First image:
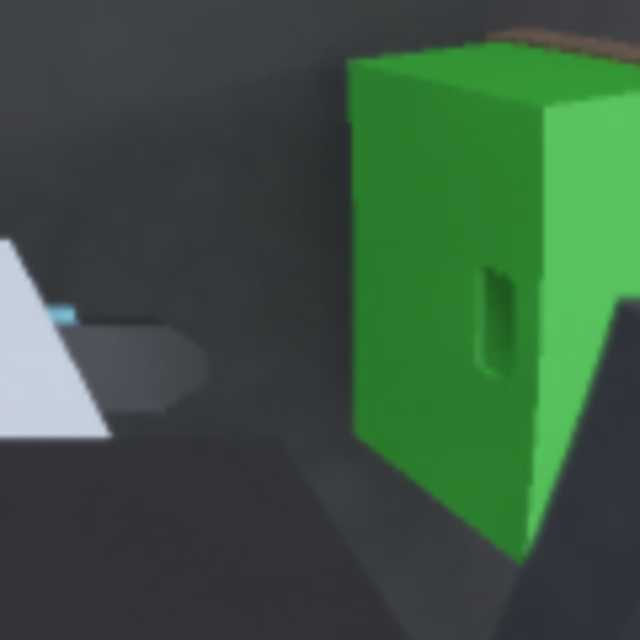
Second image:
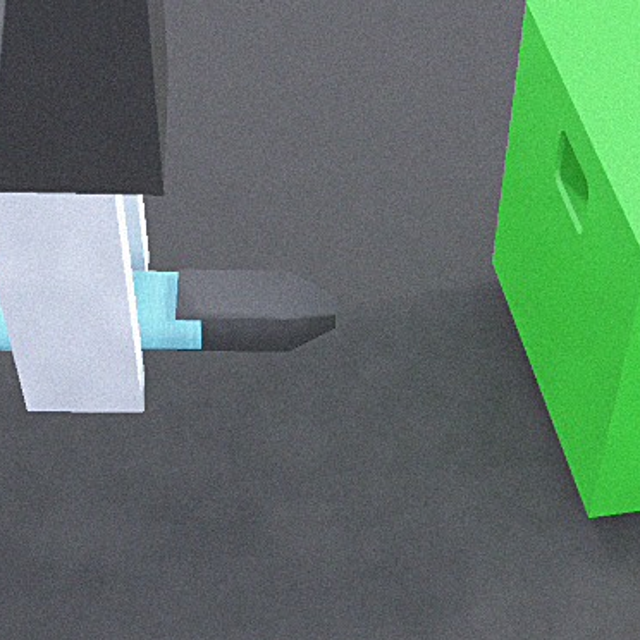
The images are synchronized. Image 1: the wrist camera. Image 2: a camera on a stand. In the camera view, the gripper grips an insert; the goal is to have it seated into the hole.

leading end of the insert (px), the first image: (204, 364)
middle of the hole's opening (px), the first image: (495, 325)
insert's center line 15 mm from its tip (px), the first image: (80, 365)
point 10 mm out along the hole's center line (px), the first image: (419, 341)
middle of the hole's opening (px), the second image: (571, 182)
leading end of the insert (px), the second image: (335, 311)
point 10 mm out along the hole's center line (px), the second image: (494, 189)
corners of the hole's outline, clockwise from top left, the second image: (562, 130), (588, 188), (580, 233), (555, 176)
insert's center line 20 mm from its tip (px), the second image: (174, 309)
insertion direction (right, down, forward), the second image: [0.97, -0.14, 0.22]
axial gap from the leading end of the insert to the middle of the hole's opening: 30 mm
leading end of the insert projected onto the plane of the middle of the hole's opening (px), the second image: (564, 286)
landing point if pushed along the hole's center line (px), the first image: (432, 322)
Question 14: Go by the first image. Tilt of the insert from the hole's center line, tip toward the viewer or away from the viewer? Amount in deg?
away, 4°
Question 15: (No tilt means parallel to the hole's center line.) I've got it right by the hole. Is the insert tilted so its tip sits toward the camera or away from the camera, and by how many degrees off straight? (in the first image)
Tip away from the camera, 4°
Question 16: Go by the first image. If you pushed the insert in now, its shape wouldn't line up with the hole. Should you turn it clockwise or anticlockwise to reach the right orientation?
Turn it clockwise.
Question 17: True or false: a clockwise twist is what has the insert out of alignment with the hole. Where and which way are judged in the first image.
False
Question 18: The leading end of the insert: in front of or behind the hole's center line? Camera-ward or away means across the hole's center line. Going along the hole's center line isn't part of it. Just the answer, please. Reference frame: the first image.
behind
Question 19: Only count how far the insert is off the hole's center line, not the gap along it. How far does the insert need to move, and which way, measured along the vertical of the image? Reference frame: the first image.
2 mm toward the bottom
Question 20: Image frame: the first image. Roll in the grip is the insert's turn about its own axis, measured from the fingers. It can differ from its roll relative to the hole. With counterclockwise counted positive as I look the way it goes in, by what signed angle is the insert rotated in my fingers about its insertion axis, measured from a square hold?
20°
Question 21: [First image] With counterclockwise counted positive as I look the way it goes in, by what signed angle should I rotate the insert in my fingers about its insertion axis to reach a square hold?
-20°
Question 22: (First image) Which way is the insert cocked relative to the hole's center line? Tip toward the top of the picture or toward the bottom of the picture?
down
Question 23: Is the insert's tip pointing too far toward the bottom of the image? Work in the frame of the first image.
Yes
